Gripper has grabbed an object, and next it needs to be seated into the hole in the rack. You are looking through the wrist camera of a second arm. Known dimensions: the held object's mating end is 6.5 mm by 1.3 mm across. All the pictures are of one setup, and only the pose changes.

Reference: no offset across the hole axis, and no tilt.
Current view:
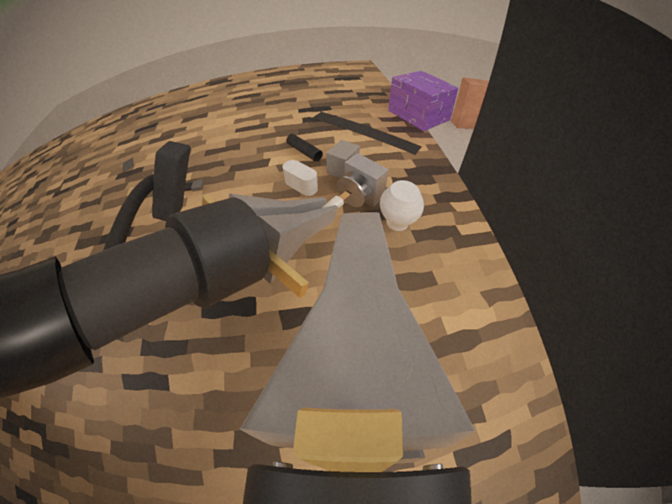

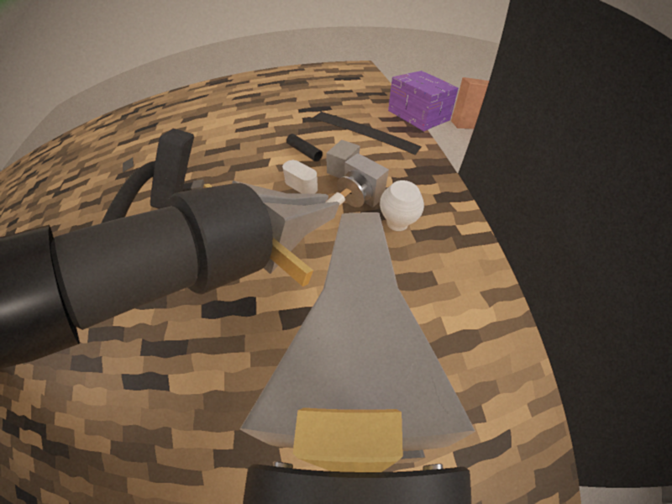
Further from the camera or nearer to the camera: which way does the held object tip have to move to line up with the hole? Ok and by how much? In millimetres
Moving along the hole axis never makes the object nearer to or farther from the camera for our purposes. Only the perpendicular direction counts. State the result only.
2.9 mm further
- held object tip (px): (349, 190)
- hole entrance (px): (348, 192)

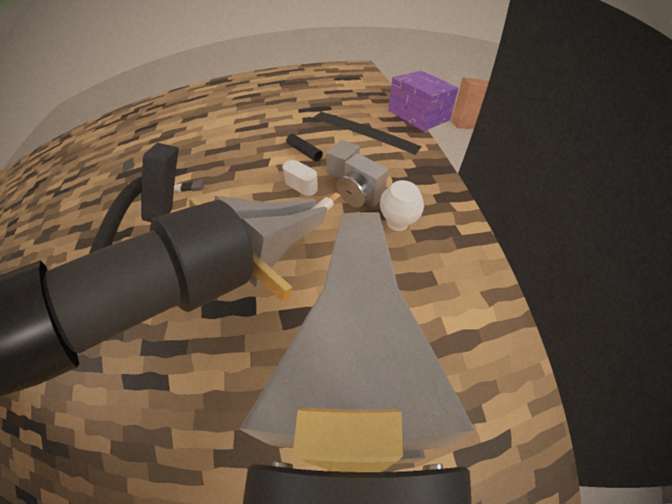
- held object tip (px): (338, 194)
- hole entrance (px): (348, 192)

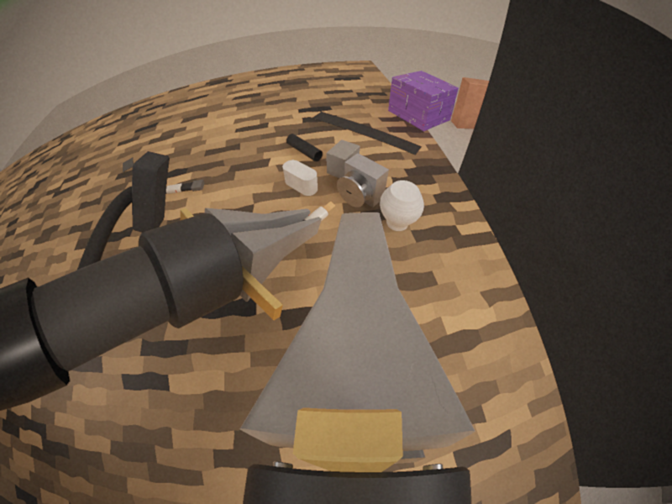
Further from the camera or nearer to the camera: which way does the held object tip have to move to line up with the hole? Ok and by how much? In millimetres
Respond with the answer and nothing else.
1.8 mm further
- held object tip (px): (333, 203)
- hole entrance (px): (348, 192)

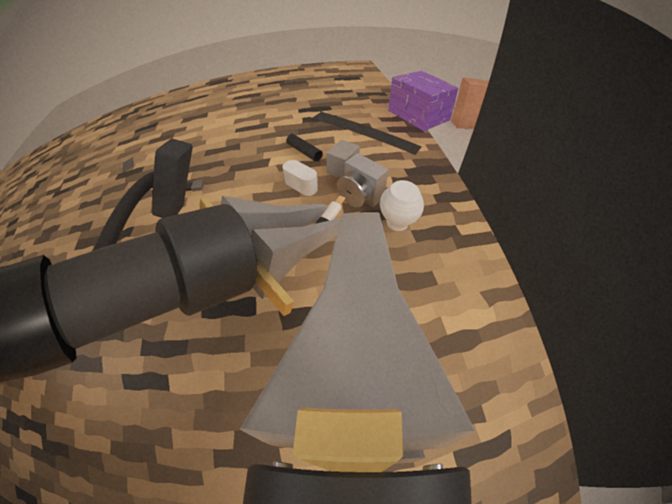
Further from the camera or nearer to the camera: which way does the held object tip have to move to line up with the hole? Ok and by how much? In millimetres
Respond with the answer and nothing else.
3.4 mm further
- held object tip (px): (342, 197)
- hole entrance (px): (348, 192)

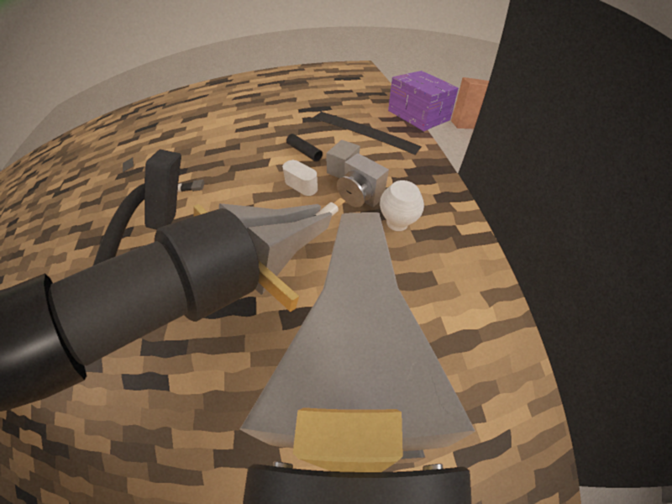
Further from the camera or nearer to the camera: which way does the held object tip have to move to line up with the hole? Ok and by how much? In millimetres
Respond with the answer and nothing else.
1.3 mm further
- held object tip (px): (342, 199)
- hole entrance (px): (348, 192)

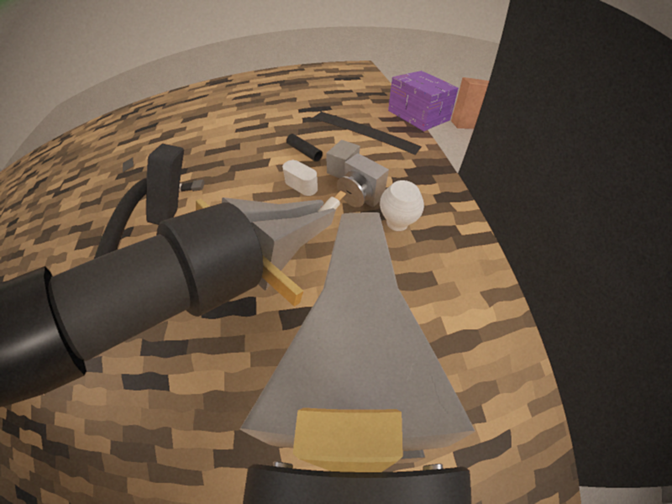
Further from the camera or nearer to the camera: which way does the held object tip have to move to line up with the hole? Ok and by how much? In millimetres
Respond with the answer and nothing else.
5.0 mm further
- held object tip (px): (343, 192)
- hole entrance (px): (348, 192)

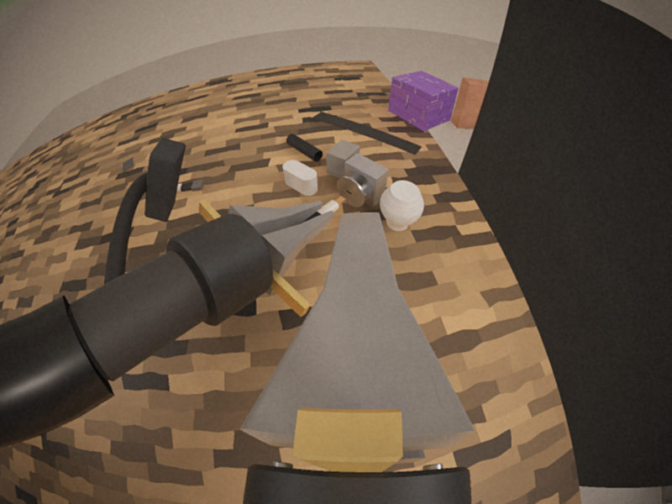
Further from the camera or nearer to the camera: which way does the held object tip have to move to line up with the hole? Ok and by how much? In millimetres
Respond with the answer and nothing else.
6.1 mm nearer
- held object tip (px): (343, 197)
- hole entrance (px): (348, 192)
